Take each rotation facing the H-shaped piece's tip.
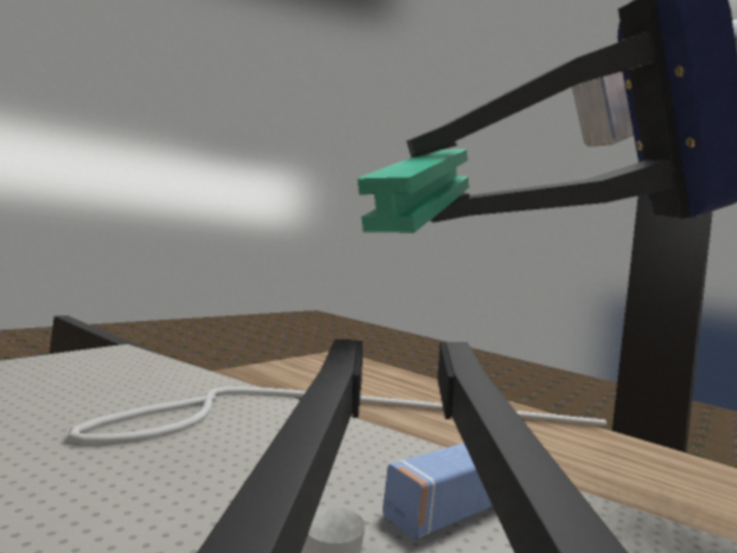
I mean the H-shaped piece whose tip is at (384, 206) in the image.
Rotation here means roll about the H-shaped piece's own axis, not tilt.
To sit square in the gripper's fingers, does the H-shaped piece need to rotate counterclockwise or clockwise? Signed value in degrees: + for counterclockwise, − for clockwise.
11
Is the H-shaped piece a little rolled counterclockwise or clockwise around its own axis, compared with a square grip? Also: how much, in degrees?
clockwise, 11 degrees
